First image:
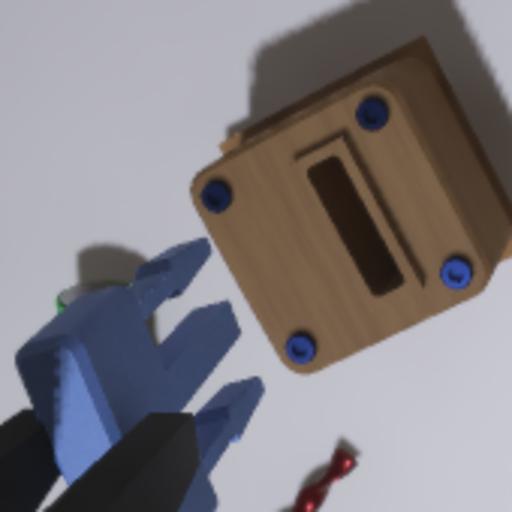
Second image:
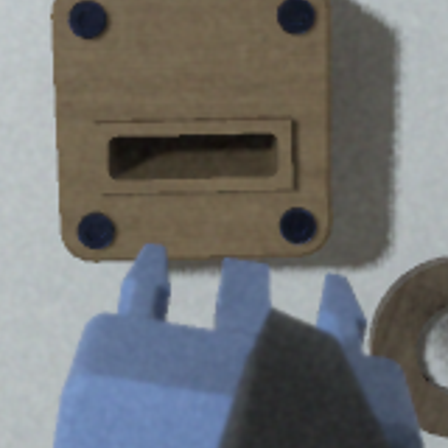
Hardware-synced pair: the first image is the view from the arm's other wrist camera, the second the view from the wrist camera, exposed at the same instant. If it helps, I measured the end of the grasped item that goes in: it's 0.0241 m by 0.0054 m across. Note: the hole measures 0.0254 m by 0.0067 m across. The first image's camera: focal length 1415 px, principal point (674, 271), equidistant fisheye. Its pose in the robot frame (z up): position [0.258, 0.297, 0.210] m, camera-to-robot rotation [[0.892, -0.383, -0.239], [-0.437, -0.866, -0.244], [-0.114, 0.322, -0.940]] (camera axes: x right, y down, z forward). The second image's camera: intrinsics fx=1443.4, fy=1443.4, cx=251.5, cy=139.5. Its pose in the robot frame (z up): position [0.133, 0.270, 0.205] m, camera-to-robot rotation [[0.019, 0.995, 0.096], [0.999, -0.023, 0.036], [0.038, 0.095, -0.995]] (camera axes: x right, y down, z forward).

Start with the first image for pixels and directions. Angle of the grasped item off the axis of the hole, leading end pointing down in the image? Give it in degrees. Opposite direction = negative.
-2.1
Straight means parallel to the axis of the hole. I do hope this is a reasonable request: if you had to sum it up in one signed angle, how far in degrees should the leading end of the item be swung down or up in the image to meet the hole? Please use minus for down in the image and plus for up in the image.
-2.1°
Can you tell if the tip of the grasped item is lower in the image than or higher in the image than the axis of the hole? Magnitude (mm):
4.5 mm higher
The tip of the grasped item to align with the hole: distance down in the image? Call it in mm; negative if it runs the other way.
4.5
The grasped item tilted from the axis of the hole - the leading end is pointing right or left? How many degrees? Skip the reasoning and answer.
1.0 deg left
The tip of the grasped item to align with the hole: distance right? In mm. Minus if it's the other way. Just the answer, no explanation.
2.5
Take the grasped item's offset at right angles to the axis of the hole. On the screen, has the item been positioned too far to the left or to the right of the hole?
It has been positioned too far to the left.
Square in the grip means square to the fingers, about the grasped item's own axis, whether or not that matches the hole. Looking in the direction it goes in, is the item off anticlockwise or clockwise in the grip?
anticlockwise
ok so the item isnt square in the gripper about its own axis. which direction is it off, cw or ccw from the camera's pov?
ccw
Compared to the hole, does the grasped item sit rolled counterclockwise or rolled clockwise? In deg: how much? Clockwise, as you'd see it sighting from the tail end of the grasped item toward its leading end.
10.6 deg clockwise
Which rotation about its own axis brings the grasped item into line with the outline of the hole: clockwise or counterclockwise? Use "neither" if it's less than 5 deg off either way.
Counterclockwise
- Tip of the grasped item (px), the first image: (218, 320)
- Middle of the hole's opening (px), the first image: (355, 227)
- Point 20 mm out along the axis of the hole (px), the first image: (326, 258)
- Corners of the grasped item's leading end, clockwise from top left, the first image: (169, 247), (207, 235), (266, 392), (229, 401)
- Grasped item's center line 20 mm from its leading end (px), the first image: (167, 380)
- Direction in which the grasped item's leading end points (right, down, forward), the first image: [0.00, -0.31, 0.95]
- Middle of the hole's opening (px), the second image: (193, 156)
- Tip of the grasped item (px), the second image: (242, 283)
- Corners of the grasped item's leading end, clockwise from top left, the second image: (144, 242), (348, 276), (339, 324), (136, 291)
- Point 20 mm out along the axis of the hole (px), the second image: (193, 188)
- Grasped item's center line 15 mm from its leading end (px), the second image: (241, 331)
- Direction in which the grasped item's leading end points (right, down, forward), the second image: [0.00, -0.20, 0.98]
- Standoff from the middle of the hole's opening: 64.6 mm
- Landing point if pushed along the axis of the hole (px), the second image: (227, 154)
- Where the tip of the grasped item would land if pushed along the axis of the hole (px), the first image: (339, 201)
